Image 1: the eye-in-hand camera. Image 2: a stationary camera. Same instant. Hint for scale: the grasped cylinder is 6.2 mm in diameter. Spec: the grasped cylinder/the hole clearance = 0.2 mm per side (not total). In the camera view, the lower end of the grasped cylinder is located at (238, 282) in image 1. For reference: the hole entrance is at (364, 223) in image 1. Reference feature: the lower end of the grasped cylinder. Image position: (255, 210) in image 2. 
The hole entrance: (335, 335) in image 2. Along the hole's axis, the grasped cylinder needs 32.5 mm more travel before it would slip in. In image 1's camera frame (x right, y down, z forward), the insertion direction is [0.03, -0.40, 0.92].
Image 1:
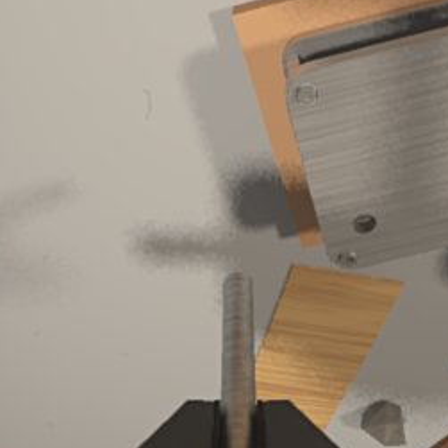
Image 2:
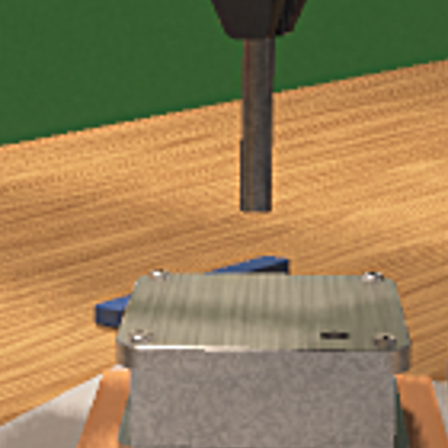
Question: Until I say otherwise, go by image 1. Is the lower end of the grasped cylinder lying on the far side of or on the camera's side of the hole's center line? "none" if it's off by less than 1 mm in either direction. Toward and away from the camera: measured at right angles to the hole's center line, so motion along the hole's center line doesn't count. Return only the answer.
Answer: Camera's side
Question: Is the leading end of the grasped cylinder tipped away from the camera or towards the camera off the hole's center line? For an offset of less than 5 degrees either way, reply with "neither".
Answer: neither
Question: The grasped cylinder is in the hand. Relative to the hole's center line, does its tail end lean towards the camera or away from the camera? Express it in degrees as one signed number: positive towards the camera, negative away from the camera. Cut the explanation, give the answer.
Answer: -1
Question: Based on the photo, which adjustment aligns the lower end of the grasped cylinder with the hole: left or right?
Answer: Right
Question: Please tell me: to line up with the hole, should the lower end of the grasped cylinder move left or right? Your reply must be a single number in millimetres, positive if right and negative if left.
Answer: 31.1
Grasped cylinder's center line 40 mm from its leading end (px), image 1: (238, 438)
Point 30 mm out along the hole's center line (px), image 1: (381, 300)
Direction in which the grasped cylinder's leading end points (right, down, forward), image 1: [-0.01, -0.41, 0.91]
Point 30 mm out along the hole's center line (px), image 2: (337, 196)
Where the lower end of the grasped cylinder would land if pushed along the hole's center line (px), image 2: (254, 370)
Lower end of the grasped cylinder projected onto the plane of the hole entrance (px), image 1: (242, 199)
